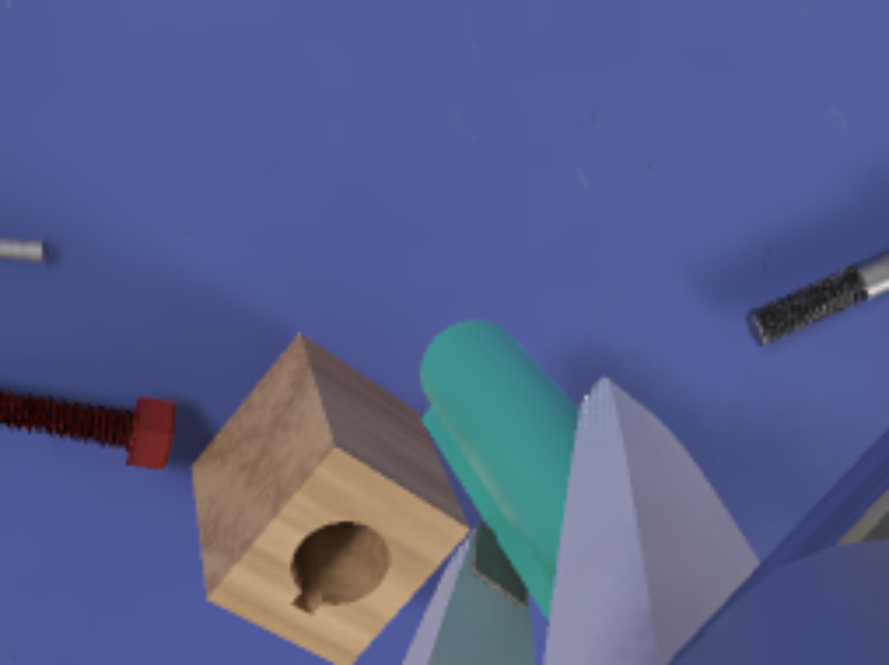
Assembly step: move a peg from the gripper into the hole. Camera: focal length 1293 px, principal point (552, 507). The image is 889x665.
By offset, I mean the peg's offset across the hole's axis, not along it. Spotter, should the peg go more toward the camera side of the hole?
No
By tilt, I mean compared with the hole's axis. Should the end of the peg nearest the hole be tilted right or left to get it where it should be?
right
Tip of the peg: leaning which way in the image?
Left
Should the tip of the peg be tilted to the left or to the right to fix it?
The tip should be tilted to the right.
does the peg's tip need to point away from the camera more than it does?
no
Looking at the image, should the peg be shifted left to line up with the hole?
Yes
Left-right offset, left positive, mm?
-31 mm
